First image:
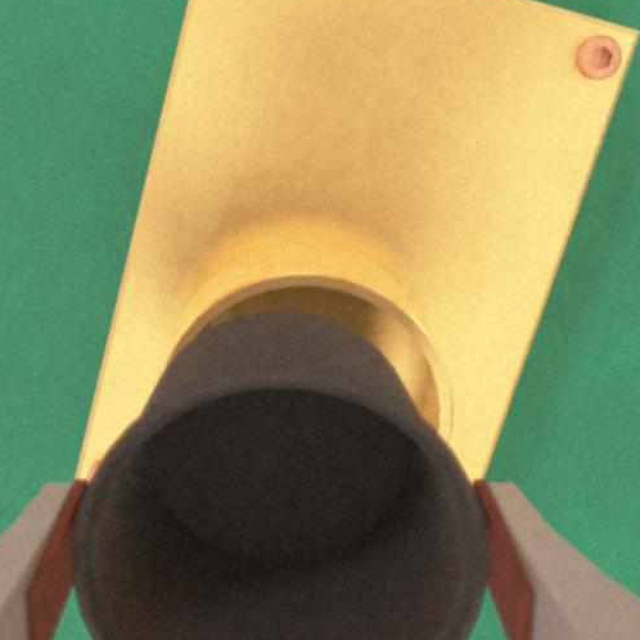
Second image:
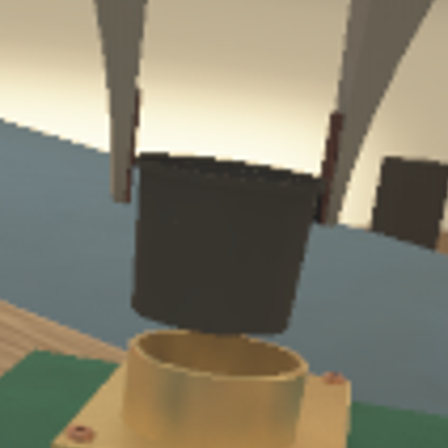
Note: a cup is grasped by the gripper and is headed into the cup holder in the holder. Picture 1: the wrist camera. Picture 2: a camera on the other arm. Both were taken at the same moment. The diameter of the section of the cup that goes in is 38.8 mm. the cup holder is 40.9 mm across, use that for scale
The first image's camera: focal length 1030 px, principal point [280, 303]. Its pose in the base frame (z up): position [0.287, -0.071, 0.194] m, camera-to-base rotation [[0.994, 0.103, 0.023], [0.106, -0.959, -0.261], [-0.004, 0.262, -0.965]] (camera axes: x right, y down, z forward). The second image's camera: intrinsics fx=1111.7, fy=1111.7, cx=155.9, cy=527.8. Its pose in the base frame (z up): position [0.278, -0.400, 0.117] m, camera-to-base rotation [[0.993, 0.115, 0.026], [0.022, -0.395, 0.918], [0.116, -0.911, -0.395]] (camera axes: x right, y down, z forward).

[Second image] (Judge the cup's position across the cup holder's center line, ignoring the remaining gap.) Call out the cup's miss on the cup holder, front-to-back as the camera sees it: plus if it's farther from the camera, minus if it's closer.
-0.7 mm
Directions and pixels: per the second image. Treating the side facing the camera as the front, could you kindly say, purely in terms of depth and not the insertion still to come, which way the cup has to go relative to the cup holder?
Toward the back
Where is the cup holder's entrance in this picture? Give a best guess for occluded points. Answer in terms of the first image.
[303, 417]
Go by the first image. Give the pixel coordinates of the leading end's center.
[280, 442]
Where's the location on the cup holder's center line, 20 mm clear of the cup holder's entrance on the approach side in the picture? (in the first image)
[306, 474]
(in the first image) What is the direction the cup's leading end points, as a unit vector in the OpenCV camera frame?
[0.00, -0.26, 0.96]
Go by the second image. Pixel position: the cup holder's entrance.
[218, 352]
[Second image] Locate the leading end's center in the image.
[209, 315]
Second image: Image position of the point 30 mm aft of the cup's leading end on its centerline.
[227, 190]
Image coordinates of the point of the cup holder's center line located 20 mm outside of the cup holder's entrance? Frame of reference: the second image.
[230, 272]
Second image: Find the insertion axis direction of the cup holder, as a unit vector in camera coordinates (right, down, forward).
[-0.12, 0.91, 0.40]
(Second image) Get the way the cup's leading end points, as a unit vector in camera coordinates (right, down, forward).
[-0.12, 0.91, 0.39]
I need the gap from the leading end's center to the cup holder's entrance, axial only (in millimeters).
8.9 mm
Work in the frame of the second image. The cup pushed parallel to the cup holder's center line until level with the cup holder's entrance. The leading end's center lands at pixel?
[204, 351]
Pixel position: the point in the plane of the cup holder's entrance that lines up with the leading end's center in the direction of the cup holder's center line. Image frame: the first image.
[280, 418]
